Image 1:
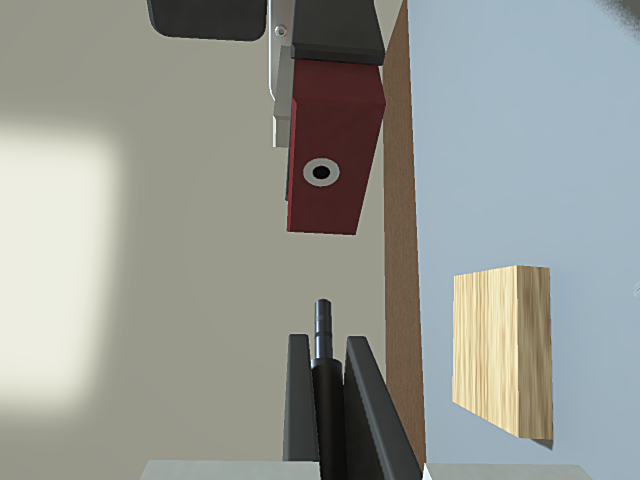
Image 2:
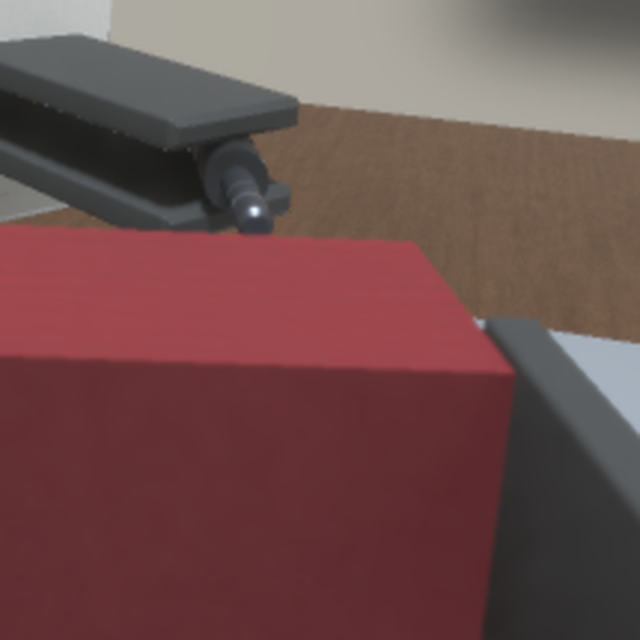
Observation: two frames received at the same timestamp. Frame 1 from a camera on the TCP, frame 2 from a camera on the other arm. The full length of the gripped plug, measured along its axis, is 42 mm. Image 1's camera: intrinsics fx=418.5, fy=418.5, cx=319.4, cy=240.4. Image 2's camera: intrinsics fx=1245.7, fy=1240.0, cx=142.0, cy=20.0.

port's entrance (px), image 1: (321, 172)
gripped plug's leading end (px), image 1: (322, 301)
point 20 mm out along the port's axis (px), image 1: (322, 240)
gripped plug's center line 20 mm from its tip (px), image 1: (324, 397)
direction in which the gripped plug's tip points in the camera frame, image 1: [-0.01, -0.76, 0.65]
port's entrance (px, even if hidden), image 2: (116, 318)
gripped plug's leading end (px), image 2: (256, 227)
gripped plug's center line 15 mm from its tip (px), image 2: (235, 178)
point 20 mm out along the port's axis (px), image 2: (107, 224)
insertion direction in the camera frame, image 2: [0.06, 0.18, -0.98]
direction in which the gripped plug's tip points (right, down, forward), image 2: [0.06, 0.18, -0.98]
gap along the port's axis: 25 mm
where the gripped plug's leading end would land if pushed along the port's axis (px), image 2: (306, 342)
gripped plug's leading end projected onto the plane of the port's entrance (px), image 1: (321, 217)
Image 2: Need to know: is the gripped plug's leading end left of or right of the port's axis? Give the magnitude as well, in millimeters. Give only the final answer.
right, 13 mm
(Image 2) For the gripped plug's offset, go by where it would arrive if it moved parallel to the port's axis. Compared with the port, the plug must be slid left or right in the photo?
Left
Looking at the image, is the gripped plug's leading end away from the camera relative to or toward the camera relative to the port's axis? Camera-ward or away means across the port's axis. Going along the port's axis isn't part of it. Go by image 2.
away
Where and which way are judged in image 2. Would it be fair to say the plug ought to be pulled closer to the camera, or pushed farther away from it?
pulled
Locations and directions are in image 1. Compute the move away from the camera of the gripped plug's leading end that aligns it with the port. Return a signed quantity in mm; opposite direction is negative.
-14
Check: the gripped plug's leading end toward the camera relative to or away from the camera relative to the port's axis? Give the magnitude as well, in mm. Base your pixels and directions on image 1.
away, 14 mm
